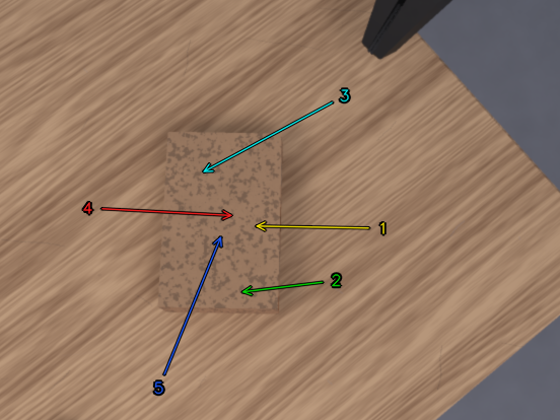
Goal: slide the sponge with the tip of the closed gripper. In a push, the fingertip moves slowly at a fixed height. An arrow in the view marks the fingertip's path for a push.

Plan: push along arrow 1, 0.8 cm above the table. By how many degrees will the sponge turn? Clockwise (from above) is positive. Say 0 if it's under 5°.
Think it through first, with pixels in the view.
The push goes from [368, 228] to [256, 226].
In the view, it goes mostly left.
The center of mass is at [223, 223].
The push's line passes through the center of mass.
Pushing left, through the center of mass, slides it with almost no turn.
Answer: 0
